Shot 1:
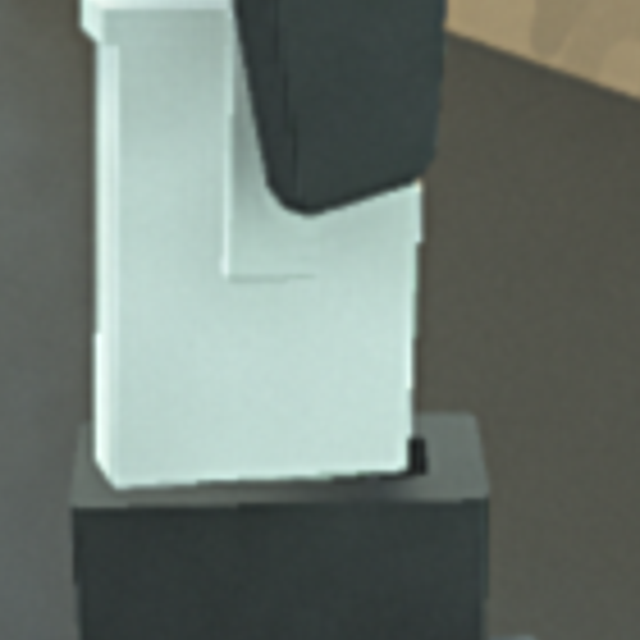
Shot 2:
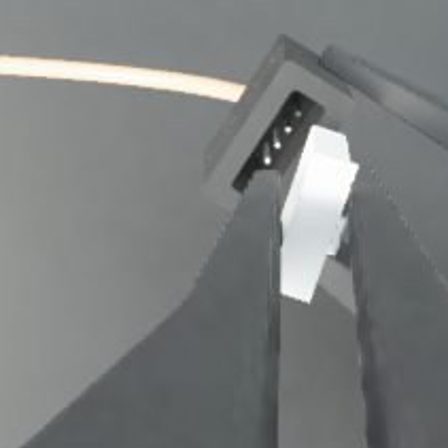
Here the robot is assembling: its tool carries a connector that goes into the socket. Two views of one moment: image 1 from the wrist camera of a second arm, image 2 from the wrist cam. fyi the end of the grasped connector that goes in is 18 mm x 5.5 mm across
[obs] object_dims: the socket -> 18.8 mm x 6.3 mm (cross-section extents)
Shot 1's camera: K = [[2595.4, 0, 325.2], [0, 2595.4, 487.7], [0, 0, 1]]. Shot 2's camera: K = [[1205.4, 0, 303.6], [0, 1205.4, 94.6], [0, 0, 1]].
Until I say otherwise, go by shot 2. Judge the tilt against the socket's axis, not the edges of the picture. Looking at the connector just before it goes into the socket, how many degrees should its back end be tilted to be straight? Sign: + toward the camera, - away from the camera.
-6°
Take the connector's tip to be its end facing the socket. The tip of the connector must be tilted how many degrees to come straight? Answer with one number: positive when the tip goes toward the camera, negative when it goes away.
+6°
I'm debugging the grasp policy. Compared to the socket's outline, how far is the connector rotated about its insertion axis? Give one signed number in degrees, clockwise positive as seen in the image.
-14°
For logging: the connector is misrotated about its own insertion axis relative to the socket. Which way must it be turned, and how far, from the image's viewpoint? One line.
clockwise 14 degrees
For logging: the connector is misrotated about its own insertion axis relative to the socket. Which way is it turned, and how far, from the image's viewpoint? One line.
counterclockwise 14 degrees
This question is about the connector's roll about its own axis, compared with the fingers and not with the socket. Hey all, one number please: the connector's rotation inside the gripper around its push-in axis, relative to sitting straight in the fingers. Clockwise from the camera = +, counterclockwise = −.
21°
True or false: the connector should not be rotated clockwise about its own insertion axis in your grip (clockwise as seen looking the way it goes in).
True
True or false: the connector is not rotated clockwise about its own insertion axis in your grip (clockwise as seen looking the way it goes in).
False
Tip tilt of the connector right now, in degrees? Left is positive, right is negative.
-2°
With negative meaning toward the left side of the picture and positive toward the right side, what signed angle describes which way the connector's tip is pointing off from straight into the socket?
+2°
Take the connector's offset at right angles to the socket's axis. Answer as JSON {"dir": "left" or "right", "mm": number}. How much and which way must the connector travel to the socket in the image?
{"dir": "left", "mm": 4.1}
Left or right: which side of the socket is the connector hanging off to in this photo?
right
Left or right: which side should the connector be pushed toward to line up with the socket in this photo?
left
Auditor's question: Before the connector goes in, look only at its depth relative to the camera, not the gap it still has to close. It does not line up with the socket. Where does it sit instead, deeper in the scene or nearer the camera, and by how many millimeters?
Deeper in the scene, 5.9 mm
